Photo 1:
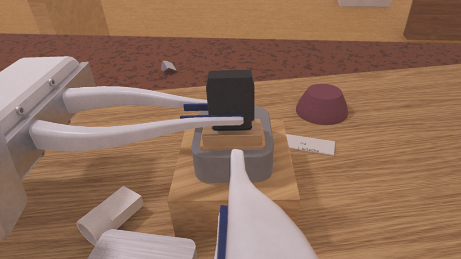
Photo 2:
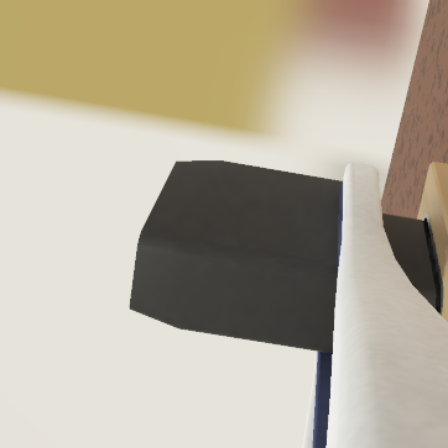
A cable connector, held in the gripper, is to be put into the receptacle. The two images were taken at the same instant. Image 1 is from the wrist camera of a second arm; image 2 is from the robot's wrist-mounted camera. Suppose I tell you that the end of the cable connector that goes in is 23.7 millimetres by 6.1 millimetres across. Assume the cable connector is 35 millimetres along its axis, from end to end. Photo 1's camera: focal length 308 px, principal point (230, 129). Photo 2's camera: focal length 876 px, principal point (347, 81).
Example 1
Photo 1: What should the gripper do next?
It's lined up and straight, so push it straight in.
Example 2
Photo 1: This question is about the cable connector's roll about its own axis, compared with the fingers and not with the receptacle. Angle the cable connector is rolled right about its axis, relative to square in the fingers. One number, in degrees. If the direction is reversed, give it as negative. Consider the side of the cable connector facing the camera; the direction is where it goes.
0
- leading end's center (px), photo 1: (232, 126)
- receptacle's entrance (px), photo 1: (232, 126)
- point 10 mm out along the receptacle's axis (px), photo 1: (231, 112)
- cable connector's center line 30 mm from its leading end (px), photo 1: (230, 81)
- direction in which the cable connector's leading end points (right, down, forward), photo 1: [0.04, 0.82, 0.57]
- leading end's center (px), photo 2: (425, 274)
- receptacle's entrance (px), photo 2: (428, 274)
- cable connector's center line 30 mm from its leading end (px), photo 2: (192, 235)
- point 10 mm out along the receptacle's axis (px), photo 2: (351, 261)
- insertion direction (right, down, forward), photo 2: [0.98, 0.18, 0.05]
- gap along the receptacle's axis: 0.4 mm
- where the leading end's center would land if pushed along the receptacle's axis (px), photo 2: (428, 274)
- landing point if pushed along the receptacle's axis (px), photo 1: (232, 126)
